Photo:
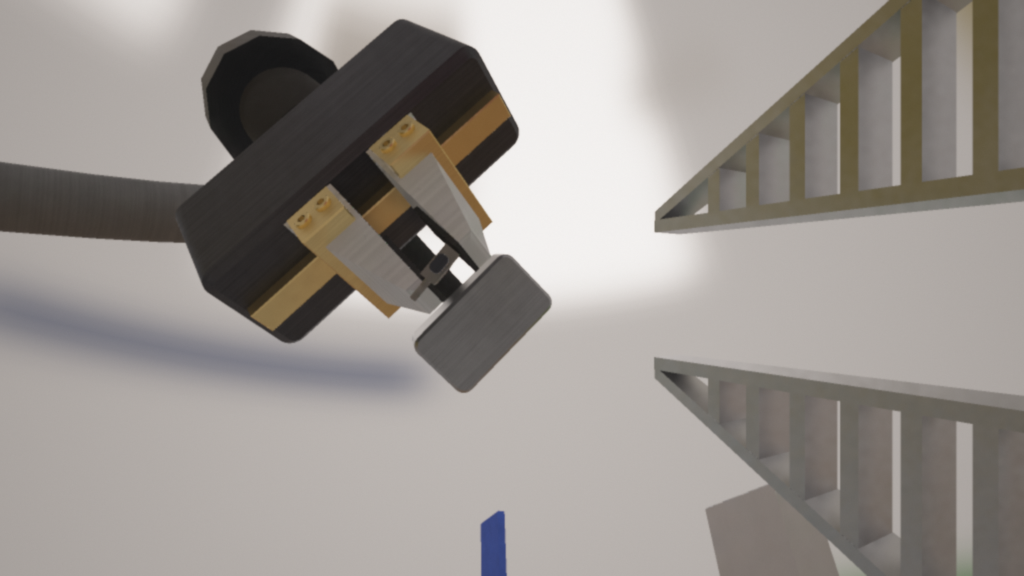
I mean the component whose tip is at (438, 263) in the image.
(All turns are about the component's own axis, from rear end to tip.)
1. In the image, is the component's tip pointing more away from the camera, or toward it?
Toward

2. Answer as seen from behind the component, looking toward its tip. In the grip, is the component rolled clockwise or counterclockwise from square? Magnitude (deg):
7° clockwise

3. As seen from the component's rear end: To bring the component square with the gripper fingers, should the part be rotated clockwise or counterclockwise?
Counterclockwise

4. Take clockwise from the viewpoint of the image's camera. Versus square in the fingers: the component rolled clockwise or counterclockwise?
Counterclockwise
